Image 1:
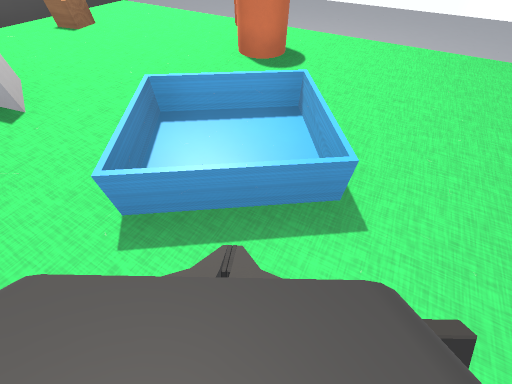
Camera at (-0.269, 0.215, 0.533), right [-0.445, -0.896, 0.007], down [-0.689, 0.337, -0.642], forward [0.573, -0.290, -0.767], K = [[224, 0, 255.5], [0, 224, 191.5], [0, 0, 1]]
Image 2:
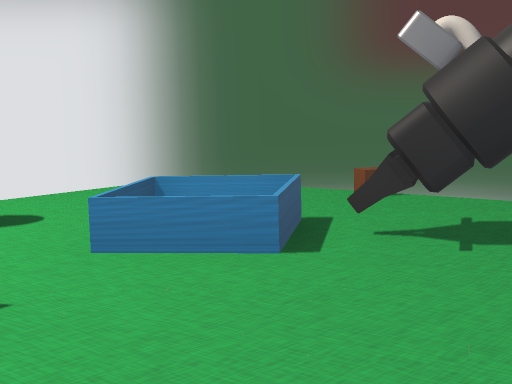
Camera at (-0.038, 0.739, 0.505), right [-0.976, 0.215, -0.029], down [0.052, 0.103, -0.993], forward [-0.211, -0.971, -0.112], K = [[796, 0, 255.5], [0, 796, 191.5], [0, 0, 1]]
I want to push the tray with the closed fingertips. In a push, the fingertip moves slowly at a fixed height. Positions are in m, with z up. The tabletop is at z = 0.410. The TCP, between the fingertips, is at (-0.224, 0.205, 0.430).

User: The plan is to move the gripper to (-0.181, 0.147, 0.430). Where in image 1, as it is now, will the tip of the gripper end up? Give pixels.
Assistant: (289, 165)

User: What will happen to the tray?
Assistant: It slides, and turns counterclockwise by about 10° (seen from above).

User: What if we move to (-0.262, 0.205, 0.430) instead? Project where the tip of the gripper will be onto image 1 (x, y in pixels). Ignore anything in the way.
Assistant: (271, 342)

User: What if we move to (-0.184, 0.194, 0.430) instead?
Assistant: (224, 192)

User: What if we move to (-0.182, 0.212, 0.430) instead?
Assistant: (193, 200)
